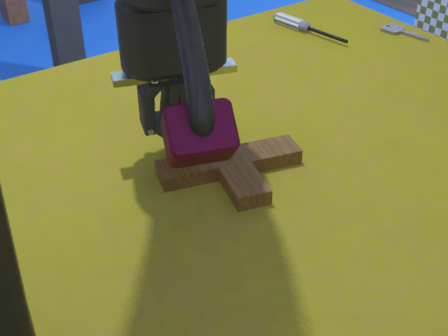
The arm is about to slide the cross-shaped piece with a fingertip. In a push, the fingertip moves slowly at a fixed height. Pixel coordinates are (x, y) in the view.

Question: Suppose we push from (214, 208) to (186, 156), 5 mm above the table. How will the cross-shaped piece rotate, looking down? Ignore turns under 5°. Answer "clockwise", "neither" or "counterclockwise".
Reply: clockwise

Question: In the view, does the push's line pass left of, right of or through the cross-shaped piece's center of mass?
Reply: Left of it

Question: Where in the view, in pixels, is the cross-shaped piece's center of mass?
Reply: (229, 162)

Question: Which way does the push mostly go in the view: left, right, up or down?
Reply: up
